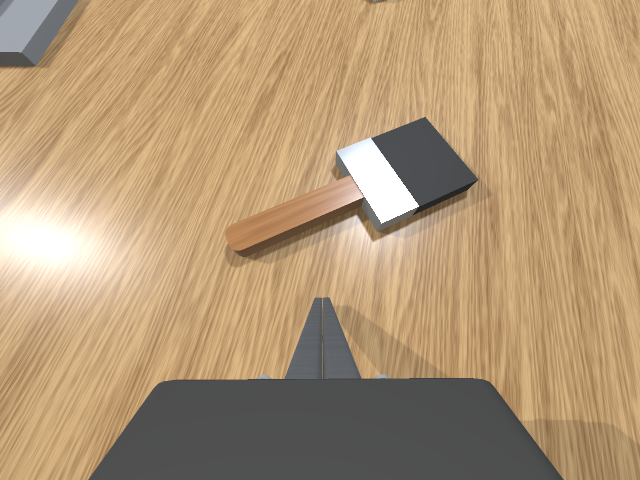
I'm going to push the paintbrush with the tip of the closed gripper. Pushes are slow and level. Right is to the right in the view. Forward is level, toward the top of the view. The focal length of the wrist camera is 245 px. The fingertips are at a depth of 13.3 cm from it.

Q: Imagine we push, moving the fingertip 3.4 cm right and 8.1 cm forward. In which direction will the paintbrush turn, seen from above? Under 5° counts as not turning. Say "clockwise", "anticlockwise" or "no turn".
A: no turn
